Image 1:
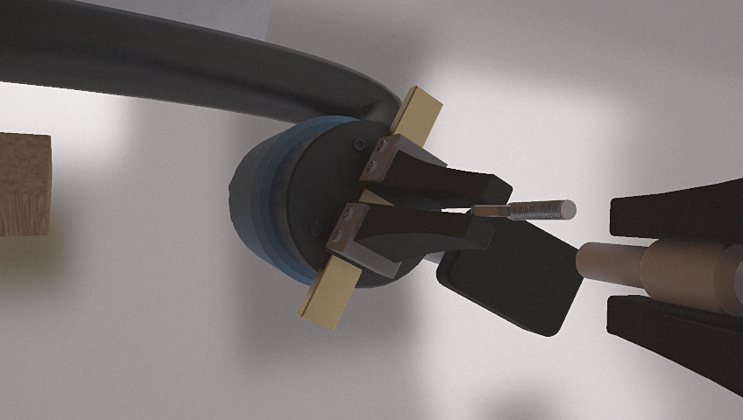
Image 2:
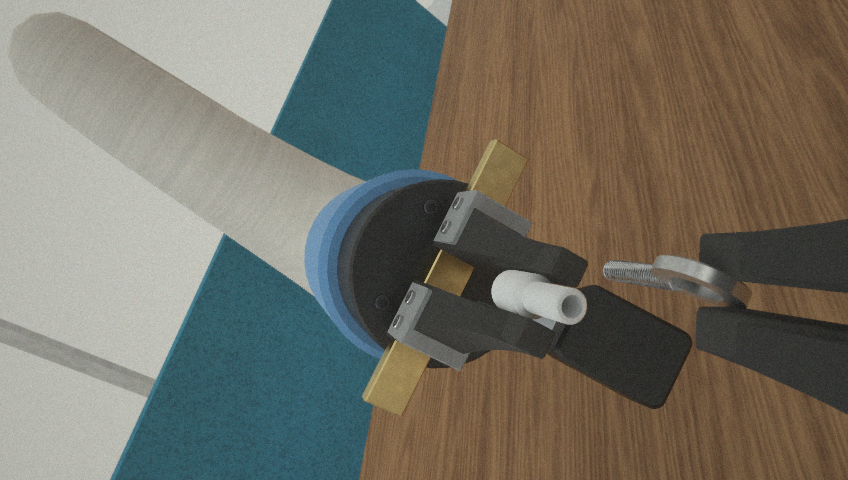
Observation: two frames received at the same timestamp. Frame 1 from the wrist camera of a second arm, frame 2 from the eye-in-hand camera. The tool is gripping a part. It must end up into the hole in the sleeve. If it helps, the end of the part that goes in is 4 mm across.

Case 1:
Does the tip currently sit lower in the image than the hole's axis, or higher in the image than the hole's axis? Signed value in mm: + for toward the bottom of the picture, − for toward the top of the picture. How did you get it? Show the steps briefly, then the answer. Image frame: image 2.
Tip at (612, 270), hole at (572, 306)
Gap along the axis ≈ 2.6 mm
Pushed straight in, it lands at (604, 269)
Its miss has a component of 42.7 px toward the top of the picture
Scale that way ≈ 5.27 px/mm
Offset = 42.7 / 5.27 = 8.1 mm
Answer: -8.1
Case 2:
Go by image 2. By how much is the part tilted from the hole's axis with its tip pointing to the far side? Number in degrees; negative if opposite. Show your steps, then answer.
Tip at (612, 270)
30 mm back along its center line: (732, 286)
If it were straight, that would be at (740, 286)
The difference has a component of 7.2 px to the near side
At about 5.95 px/mm, that's 7.2 / 5.95 = 1.2 mm
Its back end leans asin(1.2 / 30) = 2° that way, so its tip points to the far side
Answer: 2
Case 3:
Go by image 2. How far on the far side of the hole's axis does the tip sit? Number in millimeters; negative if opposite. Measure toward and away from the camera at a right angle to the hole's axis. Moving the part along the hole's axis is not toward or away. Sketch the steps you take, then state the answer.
Tip at (612, 270), hole at (572, 306)
Gap along the axis ≈ 2.6 mm
Pushed straight in, it lands at (604, 269)
Its miss has a component of 25.0 px to the far side
Scale that way ≈ 4.65 px/mm
Offset = 25.0 / 4.65 = 5.4 mm
Answer: 5.4
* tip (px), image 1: (568, 209)
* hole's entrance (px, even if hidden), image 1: (588, 260)
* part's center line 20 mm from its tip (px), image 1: (509, 211)
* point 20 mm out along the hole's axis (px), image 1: (522, 251)
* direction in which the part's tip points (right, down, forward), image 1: [0.30, -0.02, -0.95]
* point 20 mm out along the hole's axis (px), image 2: (638, 324)
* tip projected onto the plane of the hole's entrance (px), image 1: (578, 209)
